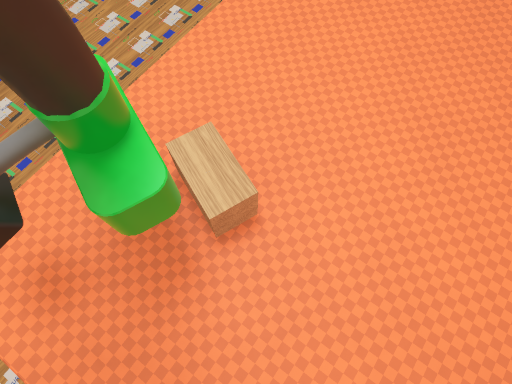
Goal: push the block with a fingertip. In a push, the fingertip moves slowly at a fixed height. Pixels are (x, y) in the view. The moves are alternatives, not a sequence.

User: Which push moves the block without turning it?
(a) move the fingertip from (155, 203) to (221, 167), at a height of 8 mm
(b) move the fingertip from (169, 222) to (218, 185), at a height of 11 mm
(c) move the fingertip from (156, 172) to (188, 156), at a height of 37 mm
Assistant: (b)

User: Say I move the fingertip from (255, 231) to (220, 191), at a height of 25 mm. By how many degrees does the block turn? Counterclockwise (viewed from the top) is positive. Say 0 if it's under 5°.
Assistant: 0

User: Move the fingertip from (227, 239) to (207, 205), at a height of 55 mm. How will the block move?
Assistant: It slides, and turns clockwise by about 5° (seen from above).

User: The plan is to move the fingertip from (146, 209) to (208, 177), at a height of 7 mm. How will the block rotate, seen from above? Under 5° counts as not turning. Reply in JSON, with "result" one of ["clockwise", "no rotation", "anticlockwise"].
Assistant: {"result": "clockwise"}
